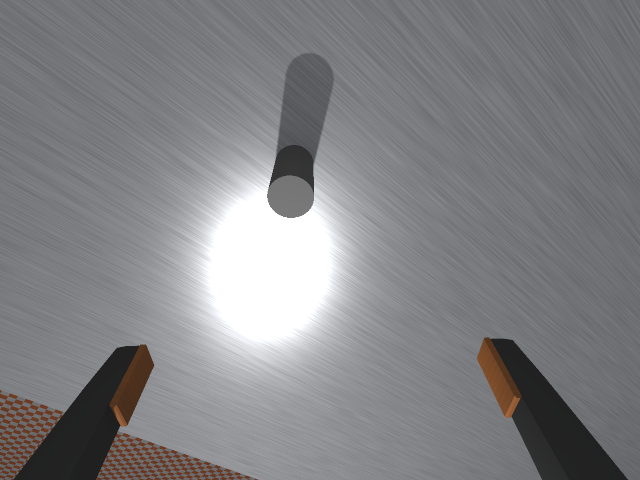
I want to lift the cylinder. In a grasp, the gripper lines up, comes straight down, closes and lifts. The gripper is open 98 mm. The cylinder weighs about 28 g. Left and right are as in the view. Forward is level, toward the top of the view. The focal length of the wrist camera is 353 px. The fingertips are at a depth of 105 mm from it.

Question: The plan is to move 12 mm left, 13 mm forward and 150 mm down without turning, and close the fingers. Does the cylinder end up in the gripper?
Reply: No.

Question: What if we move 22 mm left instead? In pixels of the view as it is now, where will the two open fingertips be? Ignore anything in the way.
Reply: (75, 355) and (405, 348)

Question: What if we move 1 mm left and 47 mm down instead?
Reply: (192, 260) and (430, 256)

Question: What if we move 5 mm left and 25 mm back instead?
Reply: (155, 403) and (447, 397)
